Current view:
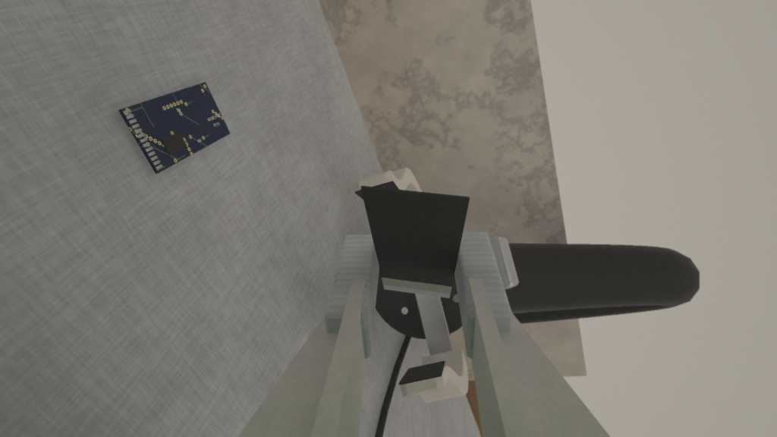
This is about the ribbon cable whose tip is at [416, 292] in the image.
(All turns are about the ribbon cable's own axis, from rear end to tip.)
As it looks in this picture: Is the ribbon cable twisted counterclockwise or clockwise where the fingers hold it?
clockwise
